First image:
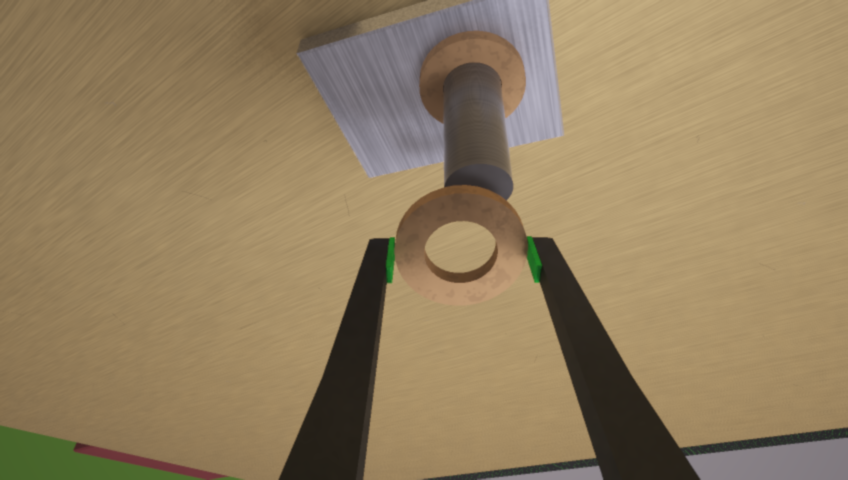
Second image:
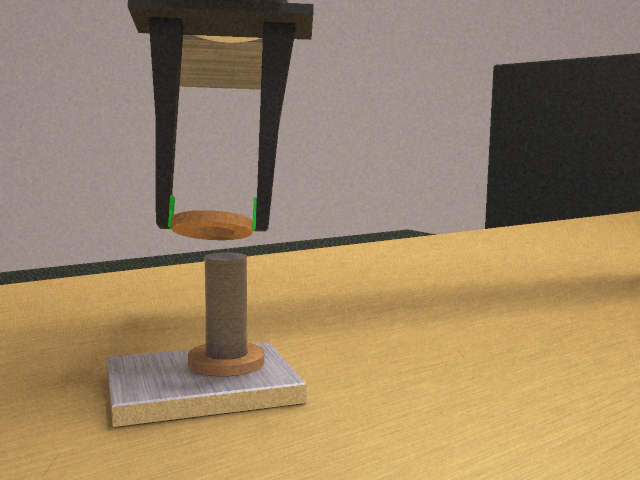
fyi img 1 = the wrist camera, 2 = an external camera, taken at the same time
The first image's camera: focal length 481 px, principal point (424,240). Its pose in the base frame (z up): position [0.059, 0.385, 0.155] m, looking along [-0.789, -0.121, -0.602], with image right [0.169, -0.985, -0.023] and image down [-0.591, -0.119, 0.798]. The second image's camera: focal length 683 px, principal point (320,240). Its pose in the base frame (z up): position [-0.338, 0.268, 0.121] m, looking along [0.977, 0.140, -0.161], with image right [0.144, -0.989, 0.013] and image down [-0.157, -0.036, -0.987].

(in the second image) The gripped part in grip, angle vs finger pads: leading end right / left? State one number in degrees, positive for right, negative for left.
0.0
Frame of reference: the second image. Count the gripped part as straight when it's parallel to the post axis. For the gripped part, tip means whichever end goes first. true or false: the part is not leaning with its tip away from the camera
true
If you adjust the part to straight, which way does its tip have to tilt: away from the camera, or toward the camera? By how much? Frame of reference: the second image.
Away from the camera, 21.5 degrees
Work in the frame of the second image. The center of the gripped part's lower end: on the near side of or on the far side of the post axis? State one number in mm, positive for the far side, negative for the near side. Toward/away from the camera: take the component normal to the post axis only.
-8.0
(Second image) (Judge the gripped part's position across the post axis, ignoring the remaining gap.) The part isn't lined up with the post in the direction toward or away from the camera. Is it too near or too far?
Too near
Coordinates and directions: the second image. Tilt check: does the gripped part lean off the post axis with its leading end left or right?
Left
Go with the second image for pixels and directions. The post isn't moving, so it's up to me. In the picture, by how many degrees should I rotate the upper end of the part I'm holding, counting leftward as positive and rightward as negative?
3.3°
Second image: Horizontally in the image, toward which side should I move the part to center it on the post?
The right.
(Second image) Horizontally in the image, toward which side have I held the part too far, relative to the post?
The left.
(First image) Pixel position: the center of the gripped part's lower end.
(459,243)
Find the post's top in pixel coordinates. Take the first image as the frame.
(478,189)
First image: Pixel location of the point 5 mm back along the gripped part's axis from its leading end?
(460,253)
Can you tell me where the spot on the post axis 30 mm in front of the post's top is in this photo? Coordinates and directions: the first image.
(484,279)
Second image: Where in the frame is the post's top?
(225,256)
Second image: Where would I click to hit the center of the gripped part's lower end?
(212,231)
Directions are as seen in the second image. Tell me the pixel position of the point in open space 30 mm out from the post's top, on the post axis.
(225,191)
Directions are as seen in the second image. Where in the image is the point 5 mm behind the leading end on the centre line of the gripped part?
(212,220)
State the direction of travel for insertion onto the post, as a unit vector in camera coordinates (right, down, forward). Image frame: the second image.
[-0.01, 0.99, 0.16]
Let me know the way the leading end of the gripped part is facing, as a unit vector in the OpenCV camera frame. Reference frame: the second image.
[-0.02, 0.98, -0.22]
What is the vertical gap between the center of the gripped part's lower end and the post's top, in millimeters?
12.8 mm
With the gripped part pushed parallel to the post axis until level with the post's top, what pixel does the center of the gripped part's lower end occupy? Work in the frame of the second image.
(212,259)
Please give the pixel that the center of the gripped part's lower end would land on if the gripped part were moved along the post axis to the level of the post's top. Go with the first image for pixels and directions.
(458,208)
